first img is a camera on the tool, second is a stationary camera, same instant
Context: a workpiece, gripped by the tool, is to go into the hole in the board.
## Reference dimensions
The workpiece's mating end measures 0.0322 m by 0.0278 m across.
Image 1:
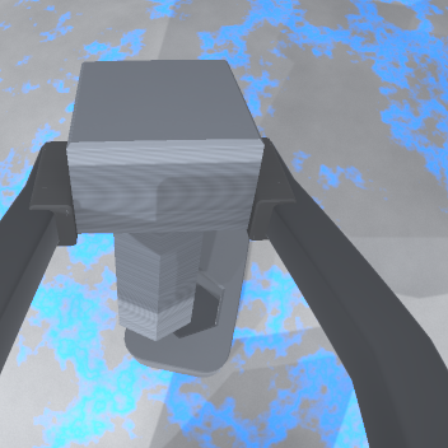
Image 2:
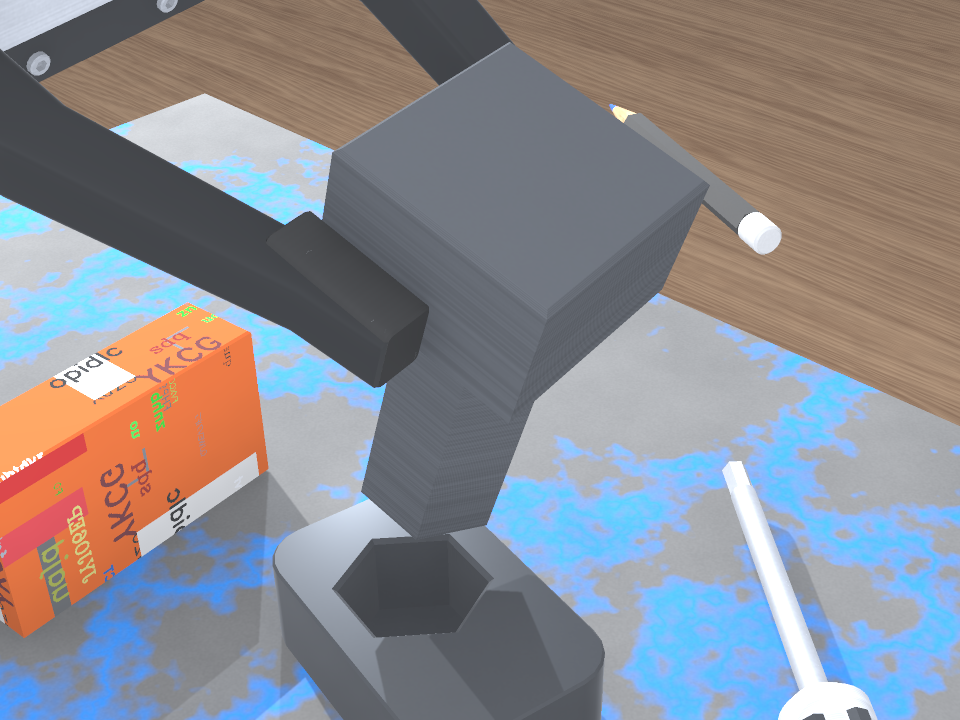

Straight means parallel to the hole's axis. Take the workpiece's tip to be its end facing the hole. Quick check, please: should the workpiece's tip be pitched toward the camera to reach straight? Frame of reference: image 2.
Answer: Yes
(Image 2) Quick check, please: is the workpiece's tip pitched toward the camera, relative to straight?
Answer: No
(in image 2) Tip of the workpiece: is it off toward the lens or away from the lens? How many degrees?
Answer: Away from the lens, 18°
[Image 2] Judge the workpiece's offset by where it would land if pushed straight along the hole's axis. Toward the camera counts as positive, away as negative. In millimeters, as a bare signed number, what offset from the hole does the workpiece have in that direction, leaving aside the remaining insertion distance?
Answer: -15
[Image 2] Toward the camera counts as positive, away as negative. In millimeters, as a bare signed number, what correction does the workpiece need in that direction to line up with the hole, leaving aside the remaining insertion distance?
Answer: 15
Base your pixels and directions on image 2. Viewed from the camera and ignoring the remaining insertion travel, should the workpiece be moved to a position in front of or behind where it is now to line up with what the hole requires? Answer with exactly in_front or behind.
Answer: in_front
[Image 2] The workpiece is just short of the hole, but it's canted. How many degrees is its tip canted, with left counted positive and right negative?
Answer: +11°
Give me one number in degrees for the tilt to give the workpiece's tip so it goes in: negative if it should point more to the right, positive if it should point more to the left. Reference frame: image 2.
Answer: -11°
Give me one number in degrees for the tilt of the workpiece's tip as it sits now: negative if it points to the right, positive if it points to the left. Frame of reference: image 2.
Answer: +11°
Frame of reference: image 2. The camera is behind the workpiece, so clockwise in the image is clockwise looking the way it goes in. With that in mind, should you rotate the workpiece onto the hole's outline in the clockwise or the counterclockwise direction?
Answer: Rotate it in the clockwise direction.
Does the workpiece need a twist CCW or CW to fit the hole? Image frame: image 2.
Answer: It needs a 17° twist CW.
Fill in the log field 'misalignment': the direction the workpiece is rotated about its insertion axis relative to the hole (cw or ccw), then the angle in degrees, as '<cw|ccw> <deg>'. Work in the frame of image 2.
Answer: ccw 17
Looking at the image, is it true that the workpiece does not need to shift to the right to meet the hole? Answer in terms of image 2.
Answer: Yes
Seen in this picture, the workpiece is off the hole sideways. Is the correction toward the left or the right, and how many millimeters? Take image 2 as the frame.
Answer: Toward the left, 5 mm
